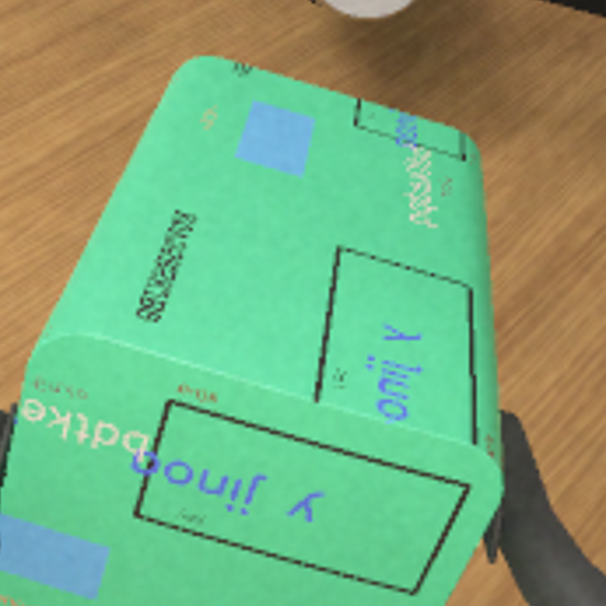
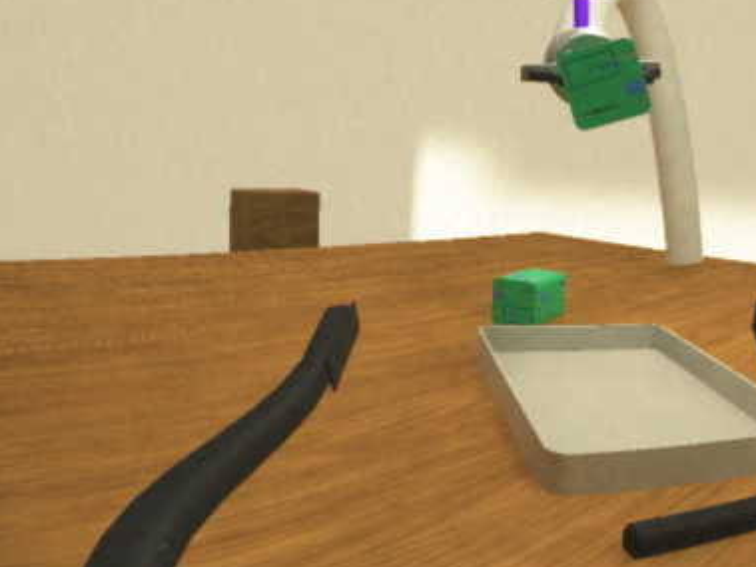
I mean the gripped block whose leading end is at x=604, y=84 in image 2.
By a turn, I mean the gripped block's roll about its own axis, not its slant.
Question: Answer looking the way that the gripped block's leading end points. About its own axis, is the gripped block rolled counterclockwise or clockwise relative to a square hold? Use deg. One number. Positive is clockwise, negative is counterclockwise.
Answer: +15
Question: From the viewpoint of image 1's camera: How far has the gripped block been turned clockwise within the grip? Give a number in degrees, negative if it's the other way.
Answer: +15
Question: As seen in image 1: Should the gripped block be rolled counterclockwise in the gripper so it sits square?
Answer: yes
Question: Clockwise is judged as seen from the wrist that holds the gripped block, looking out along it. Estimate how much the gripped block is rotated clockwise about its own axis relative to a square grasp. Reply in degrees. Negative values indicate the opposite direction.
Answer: +15
